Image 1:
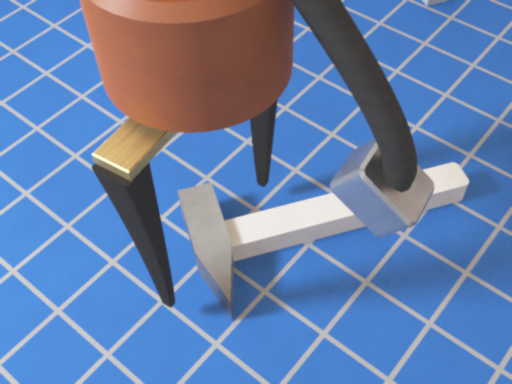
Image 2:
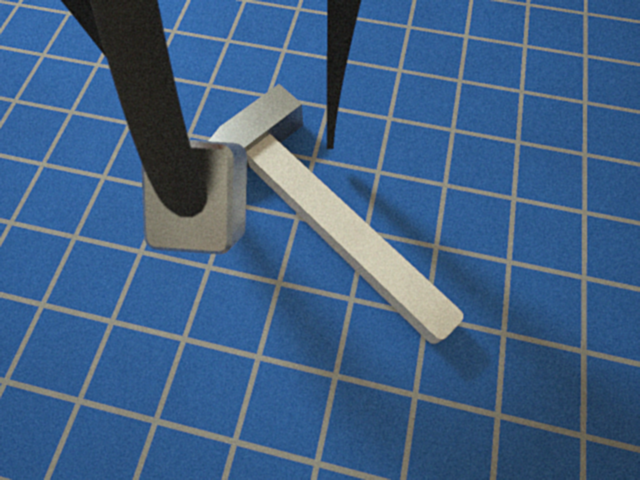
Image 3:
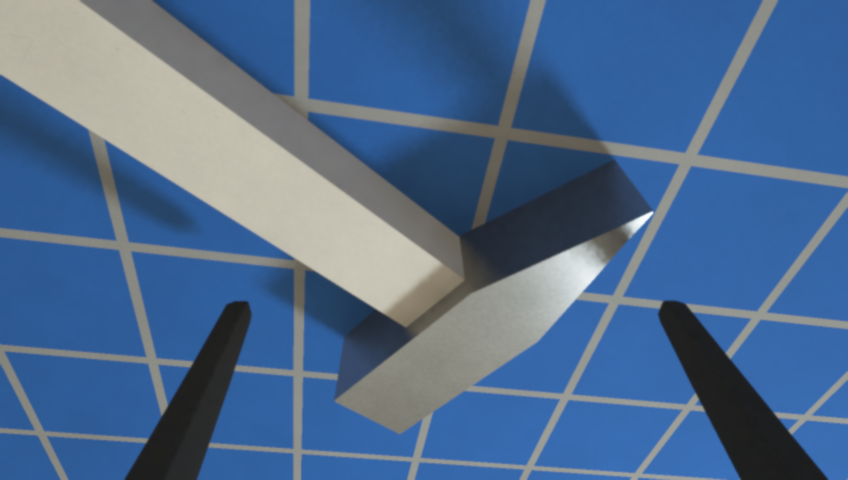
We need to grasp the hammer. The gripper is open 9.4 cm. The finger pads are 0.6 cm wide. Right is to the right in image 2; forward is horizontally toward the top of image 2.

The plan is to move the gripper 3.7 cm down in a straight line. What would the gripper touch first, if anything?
The table
